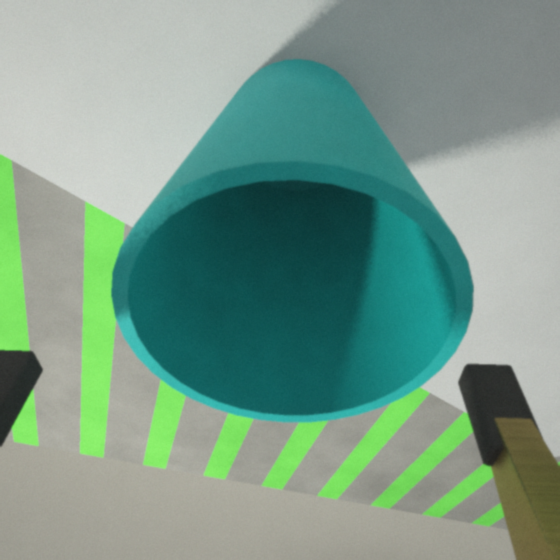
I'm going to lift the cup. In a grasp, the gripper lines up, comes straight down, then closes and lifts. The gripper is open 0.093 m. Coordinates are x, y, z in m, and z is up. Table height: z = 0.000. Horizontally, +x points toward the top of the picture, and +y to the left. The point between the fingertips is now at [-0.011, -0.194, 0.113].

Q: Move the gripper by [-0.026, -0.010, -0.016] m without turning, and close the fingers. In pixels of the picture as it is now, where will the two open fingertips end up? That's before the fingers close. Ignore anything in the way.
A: [128, 377] and [457, 387]

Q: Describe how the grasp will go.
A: It slips out as the fingers close.

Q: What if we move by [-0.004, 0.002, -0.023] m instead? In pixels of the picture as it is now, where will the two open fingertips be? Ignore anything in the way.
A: [73, 304] and [424, 313]

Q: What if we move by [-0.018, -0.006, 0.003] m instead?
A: [81, 418] and [468, 432]

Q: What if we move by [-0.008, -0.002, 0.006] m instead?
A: [50, 401] and [468, 415]

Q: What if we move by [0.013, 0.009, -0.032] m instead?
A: [43, 230] and [404, 238]

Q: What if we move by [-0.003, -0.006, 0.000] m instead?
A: [70, 369] and [484, 382]

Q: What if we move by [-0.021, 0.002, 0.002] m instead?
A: [55, 422] and [429, 435]
